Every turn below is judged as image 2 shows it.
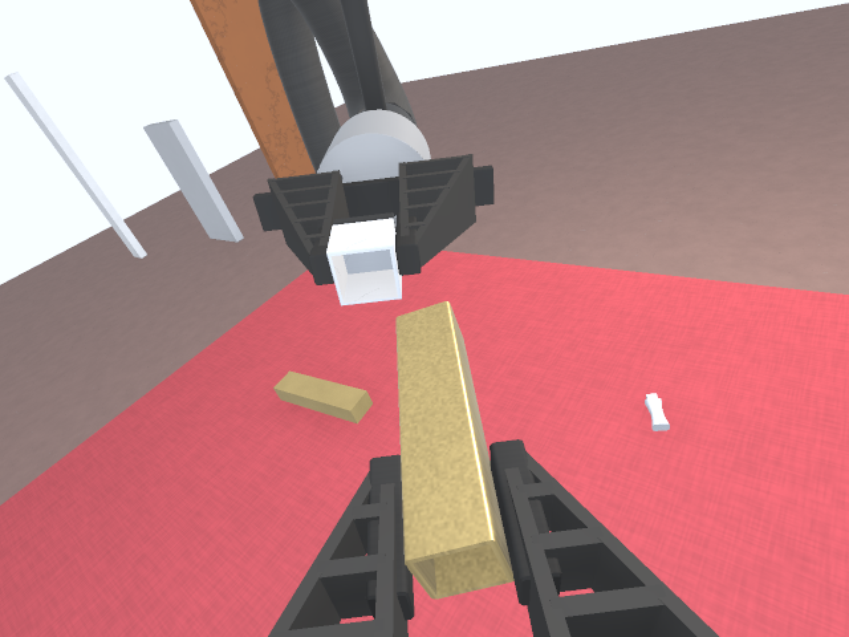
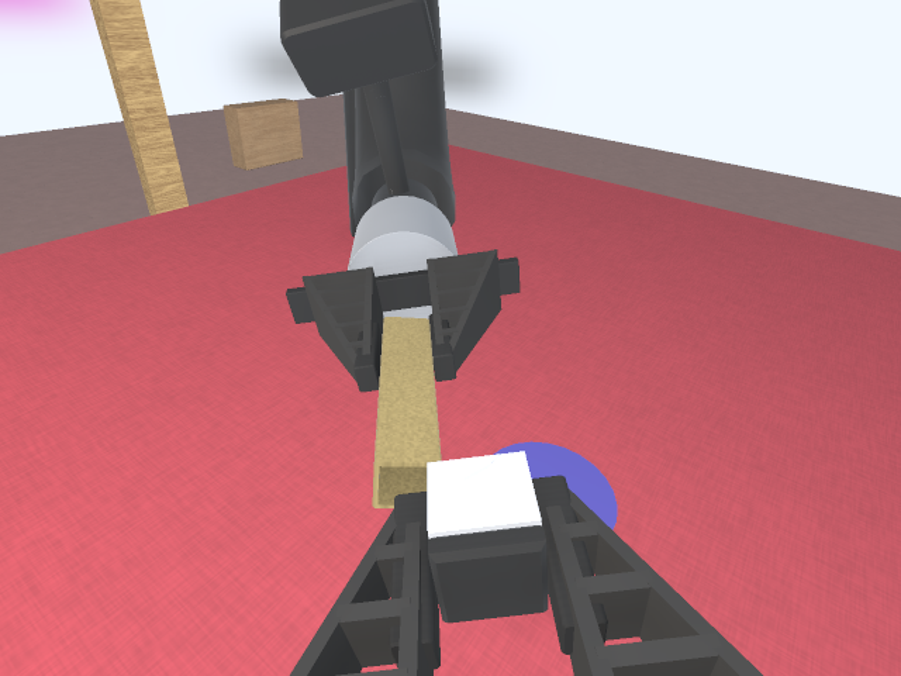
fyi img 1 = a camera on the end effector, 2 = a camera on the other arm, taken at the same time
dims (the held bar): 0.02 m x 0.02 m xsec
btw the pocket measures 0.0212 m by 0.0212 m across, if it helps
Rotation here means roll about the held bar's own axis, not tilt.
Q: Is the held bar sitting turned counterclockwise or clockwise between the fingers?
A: Clockwise
